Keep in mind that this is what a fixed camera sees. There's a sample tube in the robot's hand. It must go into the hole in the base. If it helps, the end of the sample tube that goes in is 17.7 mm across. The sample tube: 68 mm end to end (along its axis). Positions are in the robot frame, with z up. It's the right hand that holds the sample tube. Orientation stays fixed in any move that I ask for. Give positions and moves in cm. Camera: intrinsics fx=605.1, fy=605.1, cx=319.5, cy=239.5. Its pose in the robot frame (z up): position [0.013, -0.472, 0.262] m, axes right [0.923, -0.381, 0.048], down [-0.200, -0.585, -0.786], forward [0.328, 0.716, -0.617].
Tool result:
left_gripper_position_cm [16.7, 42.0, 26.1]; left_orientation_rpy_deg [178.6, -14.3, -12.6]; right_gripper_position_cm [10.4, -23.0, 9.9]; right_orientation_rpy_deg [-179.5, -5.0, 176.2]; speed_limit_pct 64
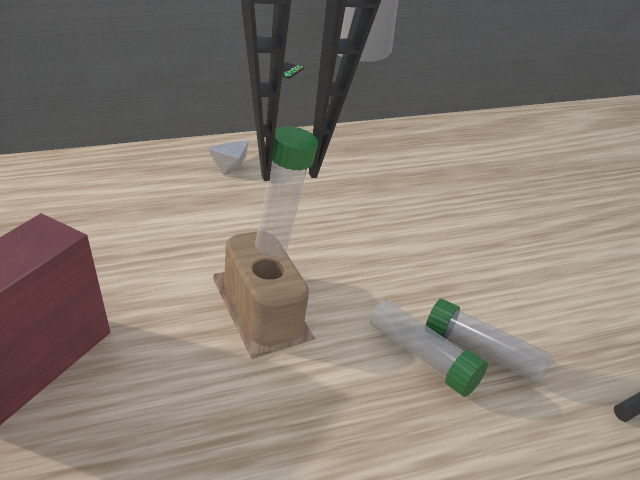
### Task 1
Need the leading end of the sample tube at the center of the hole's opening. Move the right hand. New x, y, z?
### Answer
[10.5, -22.3, 7.8]
